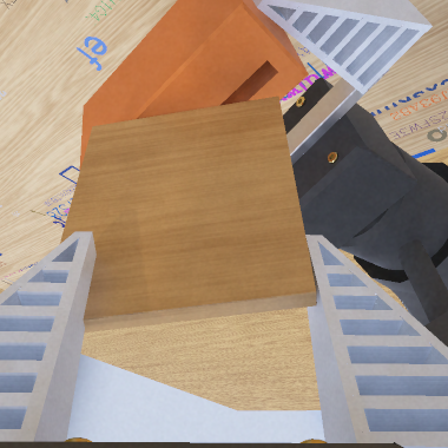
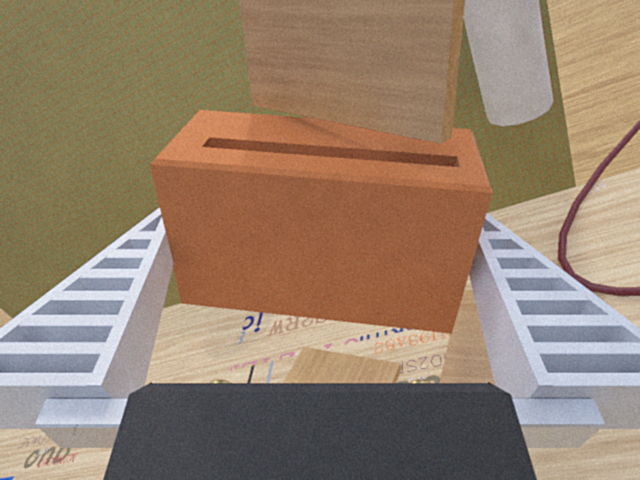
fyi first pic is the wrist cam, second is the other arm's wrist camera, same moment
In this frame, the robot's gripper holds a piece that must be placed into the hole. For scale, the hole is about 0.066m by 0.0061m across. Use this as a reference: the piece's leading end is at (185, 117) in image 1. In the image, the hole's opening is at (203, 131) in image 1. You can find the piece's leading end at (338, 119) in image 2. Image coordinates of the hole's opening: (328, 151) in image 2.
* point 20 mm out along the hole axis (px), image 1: (210, 163)
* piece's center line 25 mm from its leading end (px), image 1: (183, 159)
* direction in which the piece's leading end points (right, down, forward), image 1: [-0.01, -0.72, 0.70]
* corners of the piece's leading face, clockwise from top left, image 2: (252, 106), (264, 102), (451, 138), (441, 144)
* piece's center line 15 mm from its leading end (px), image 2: (336, 61)
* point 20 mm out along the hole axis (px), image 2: (331, 72)
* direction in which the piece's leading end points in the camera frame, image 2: [0.05, 0.86, 0.51]
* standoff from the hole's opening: 0.0043 m
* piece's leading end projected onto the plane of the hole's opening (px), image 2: (337, 134)
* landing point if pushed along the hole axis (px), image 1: (184, 111)
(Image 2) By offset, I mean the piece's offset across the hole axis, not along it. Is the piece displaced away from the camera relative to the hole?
Yes
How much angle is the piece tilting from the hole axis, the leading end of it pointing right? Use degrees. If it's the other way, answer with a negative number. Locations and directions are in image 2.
+4.4
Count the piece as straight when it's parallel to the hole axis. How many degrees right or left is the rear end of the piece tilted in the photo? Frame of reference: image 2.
4.4° left.
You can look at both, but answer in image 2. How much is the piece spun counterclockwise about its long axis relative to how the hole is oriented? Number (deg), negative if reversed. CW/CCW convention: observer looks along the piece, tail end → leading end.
-34.0
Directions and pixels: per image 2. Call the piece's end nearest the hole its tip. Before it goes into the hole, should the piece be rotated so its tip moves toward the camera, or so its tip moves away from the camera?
It should be rotated so its tip moves away from the camera.
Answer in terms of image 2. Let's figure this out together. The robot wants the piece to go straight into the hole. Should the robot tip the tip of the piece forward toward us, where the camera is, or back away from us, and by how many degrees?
Back away from us, 5.9 degrees.
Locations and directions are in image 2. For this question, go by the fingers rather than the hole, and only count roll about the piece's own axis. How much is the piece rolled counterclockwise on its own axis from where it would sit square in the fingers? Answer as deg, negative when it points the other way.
+11.5
